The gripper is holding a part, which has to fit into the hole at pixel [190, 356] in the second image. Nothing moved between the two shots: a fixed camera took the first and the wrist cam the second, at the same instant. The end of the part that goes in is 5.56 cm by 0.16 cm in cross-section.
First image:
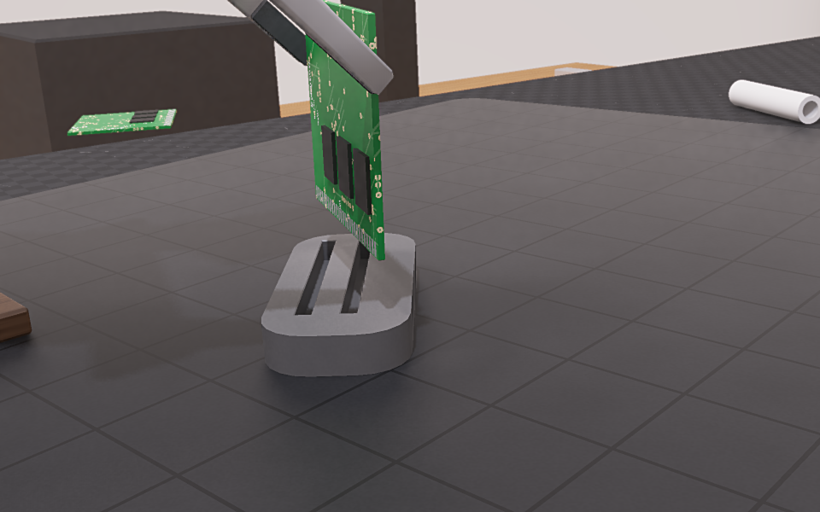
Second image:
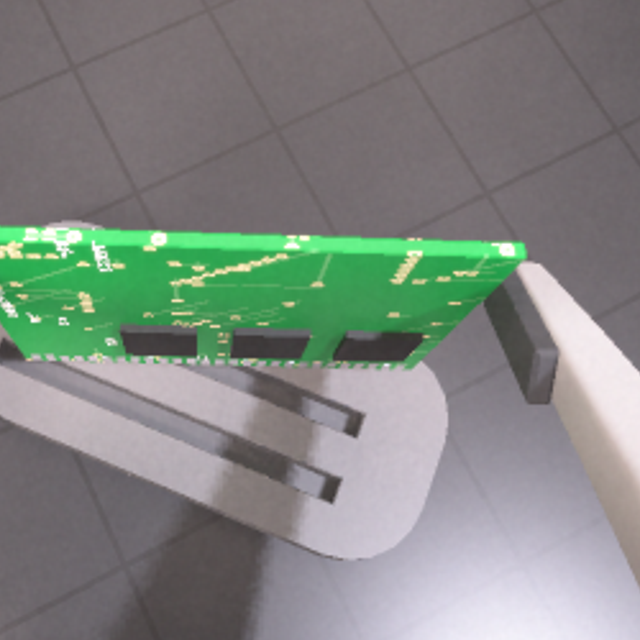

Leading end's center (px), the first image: [347, 226]
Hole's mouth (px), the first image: [358, 272]
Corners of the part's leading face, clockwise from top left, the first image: [316, 198], [322, 198], [384, 259], [377, 260]
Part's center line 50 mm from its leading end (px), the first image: [335, 20]
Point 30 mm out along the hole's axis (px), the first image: [351, 158]
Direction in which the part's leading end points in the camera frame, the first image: [0.03, 0.94, 0.34]
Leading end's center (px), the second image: [220, 359]
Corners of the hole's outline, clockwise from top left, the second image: [32, 278], [365, 413], [356, 437], [21, 299]
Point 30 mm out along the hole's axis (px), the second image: [183, 308]
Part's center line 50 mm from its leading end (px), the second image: [234, 253]
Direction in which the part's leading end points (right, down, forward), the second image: [-0.05, 0.34, 0.94]
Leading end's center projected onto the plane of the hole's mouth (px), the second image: [221, 378]
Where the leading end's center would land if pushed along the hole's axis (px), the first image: [350, 279]

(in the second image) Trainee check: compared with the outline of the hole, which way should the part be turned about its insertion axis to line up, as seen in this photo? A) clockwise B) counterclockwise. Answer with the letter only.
A

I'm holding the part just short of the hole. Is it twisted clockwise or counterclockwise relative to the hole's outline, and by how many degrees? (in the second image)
Counterclockwise, 21 degrees.

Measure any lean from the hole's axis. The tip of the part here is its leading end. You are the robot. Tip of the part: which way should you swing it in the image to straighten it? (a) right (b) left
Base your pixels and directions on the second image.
a

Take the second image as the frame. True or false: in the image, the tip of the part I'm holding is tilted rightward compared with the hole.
False

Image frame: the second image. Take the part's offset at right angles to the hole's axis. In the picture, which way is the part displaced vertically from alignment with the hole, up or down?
Down

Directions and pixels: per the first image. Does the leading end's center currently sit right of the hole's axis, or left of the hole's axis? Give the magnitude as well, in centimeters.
Left, 0.21 cm

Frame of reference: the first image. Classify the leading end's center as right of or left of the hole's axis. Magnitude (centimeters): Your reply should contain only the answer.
Left, 0.21 cm
